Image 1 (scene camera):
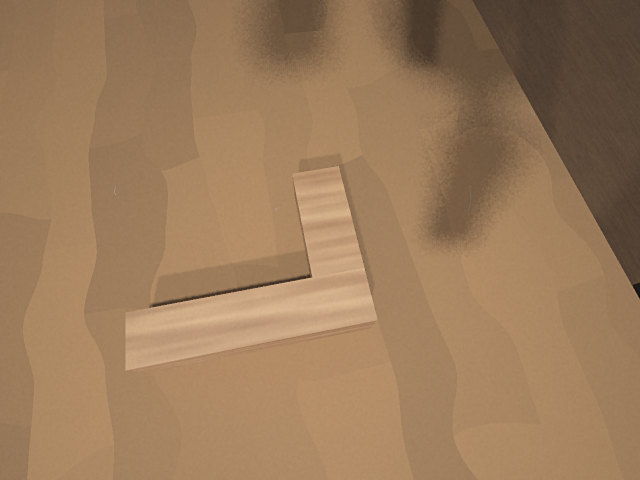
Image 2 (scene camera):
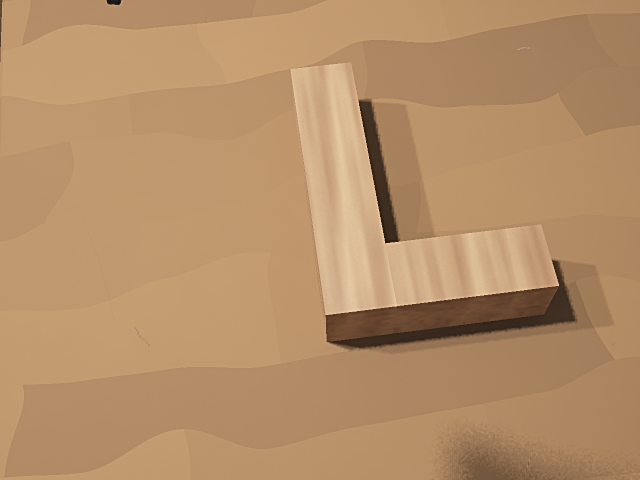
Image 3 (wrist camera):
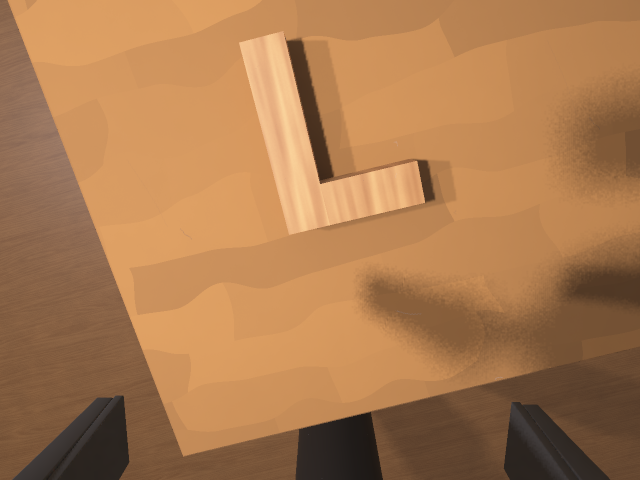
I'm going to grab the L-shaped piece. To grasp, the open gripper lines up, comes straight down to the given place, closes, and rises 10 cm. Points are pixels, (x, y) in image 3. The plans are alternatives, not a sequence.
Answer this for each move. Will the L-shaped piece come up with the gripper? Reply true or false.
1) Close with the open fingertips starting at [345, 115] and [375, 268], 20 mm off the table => true
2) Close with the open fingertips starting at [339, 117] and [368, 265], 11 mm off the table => true
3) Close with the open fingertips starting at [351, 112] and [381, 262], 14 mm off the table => true
